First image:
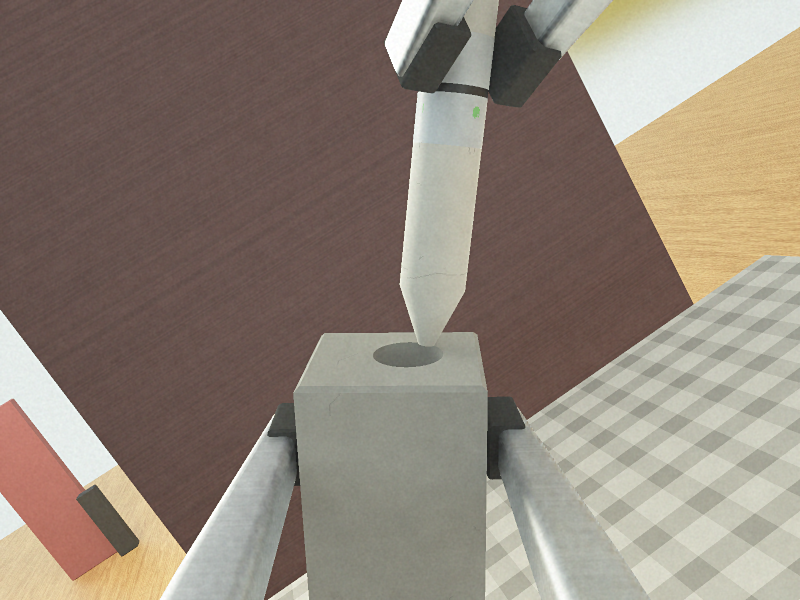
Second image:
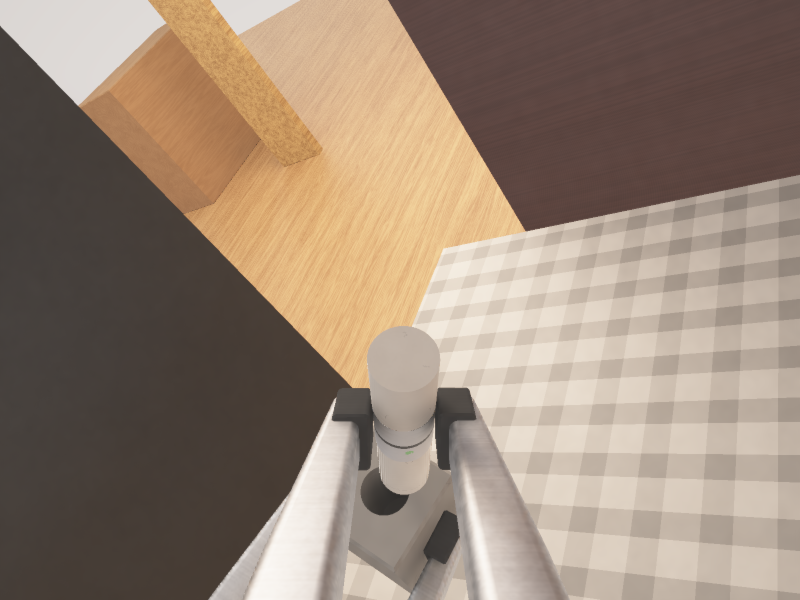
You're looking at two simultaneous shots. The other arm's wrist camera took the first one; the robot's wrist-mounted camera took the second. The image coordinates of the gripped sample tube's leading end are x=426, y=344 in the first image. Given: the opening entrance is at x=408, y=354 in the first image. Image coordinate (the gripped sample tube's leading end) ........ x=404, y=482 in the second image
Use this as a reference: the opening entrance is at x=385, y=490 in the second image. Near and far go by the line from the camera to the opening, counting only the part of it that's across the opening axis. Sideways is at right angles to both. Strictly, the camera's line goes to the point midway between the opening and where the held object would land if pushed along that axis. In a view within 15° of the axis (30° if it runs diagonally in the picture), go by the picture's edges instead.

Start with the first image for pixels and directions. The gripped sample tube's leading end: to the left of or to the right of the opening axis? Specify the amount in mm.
3.9 mm right
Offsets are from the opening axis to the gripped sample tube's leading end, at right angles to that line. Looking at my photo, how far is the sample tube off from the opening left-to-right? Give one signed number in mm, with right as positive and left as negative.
+3.9 mm
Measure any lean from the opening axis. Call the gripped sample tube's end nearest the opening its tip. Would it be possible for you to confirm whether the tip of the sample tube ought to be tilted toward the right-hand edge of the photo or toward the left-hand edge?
It ought to be tilted toward the right-hand edge.
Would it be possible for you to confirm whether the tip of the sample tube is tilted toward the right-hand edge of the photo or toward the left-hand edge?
It is tilted toward the left-hand edge.
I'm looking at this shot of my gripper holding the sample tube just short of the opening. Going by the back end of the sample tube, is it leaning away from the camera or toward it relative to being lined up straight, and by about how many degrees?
Away from the camera, 5°
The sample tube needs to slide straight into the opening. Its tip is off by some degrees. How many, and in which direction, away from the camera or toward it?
5 degrees, toward the camera.
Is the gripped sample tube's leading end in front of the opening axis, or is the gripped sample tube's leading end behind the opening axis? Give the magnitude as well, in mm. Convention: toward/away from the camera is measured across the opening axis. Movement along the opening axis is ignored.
4.8 mm behind
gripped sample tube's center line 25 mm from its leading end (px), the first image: x=438, y=228
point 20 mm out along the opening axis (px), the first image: x=405, y=260
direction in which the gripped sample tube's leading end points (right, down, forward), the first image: [-0.10, 0.97, 0.21]
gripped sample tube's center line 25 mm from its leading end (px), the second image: x=404, y=455
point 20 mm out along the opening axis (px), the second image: x=372, y=470
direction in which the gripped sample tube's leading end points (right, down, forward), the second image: [0.00, 0.51, 0.86]
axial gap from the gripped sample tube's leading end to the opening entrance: 0.4 mm
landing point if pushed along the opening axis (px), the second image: x=404, y=482
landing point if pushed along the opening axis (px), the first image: x=426, y=345
